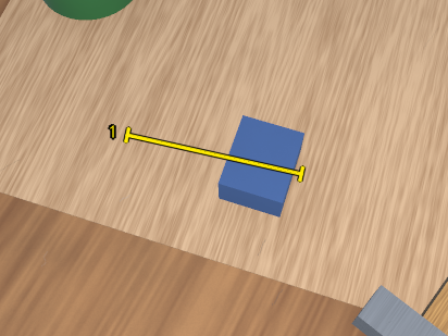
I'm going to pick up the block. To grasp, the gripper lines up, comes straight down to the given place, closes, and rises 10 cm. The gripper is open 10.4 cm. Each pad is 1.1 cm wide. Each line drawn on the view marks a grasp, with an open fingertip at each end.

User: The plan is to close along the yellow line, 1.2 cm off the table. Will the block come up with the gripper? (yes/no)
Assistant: yes
